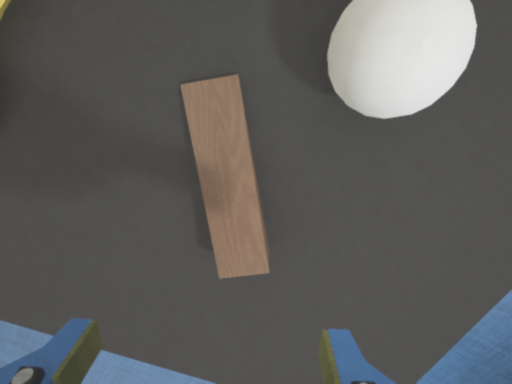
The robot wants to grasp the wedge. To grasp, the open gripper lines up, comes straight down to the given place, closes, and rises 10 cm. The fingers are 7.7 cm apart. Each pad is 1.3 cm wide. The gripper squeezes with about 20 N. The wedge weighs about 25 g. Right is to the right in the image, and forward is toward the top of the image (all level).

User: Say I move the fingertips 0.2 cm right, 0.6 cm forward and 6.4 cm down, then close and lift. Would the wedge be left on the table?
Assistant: Yes.

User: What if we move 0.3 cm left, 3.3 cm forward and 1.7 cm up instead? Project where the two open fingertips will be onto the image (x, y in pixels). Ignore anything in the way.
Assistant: [20, 293] and [330, 305]
